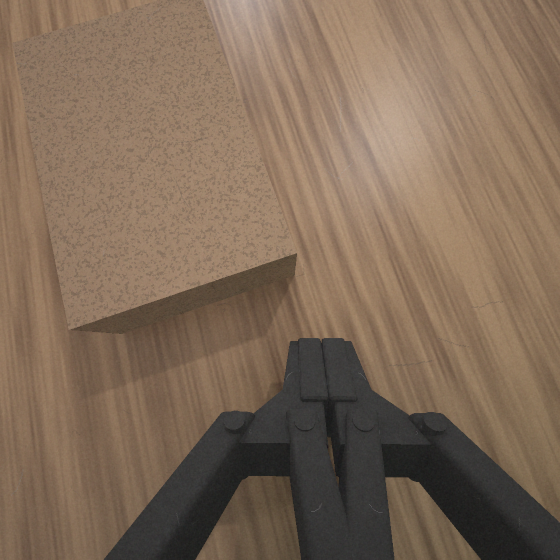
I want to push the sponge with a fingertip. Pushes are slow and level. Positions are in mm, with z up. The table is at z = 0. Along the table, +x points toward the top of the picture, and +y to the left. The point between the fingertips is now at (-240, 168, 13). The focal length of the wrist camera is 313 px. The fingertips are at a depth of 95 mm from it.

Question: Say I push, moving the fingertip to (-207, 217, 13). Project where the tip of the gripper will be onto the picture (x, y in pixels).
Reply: (170, 254)

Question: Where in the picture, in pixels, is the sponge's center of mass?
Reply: (160, 164)

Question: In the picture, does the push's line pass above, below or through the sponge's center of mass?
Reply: Below it

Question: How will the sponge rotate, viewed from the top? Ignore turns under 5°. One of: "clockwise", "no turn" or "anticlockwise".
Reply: clockwise
